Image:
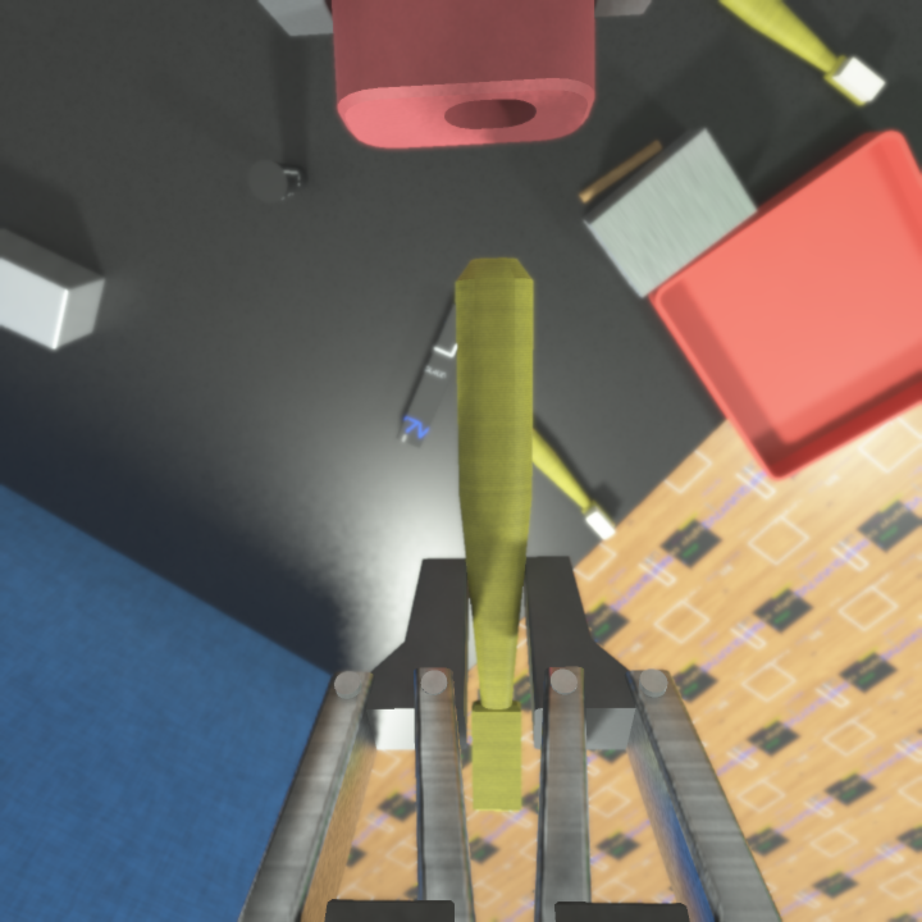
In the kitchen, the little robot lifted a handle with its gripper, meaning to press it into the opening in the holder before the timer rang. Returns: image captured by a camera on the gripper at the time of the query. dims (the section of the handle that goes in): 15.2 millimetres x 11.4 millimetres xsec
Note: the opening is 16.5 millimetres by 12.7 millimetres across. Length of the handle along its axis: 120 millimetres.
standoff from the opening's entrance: 24 mm
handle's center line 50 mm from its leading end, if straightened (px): (500, 513)
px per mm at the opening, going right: 5.6
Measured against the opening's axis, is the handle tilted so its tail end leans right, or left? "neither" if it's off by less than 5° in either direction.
neither
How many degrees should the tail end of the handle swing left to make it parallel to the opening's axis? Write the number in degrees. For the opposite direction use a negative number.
-1
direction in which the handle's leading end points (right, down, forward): [-0.02, -0.98, -0.18]
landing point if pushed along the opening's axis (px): (490, 129)
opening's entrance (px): (490, 114)
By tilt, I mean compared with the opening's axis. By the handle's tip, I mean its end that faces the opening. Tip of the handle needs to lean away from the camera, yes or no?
Yes
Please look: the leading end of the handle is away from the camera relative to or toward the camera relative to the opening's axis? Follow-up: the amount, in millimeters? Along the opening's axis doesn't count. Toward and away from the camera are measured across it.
away, 7 mm
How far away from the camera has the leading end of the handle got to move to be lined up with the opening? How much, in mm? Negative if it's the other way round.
-7
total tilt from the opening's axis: 3°
